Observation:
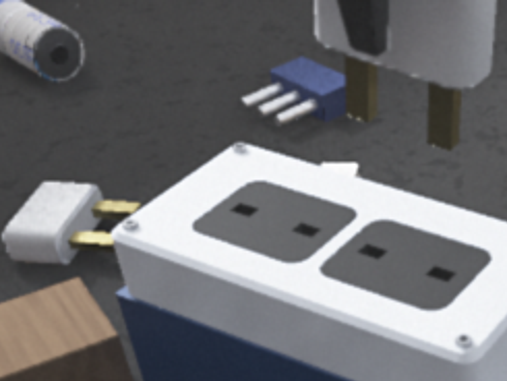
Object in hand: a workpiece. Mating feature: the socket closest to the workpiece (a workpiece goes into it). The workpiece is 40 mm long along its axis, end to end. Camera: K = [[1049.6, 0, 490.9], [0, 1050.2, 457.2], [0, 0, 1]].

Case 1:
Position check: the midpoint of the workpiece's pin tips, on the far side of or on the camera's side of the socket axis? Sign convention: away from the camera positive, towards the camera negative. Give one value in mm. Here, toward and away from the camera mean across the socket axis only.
-10.7

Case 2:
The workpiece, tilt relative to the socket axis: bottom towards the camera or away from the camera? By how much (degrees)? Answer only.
away, 3°

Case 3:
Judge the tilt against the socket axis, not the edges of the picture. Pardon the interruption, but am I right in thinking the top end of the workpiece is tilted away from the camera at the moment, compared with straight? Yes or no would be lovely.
No

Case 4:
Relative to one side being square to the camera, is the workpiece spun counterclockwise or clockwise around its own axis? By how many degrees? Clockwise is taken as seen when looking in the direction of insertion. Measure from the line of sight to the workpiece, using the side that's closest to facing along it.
clockwise, 30°

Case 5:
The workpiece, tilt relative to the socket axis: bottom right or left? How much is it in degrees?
left, 4°

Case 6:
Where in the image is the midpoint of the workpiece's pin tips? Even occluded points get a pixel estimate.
(401, 130)

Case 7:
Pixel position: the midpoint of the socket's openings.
(406, 262)

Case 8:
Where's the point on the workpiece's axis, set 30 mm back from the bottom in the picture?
(403, 4)

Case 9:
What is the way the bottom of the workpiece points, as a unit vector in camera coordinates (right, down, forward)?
[-0.07, 0.67, 0.74]

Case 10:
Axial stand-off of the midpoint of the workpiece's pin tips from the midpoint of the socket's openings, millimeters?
44.2 mm

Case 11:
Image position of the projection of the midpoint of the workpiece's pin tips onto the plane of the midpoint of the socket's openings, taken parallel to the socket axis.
(412, 285)

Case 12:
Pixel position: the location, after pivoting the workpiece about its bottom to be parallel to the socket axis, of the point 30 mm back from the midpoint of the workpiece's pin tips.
(393, 1)
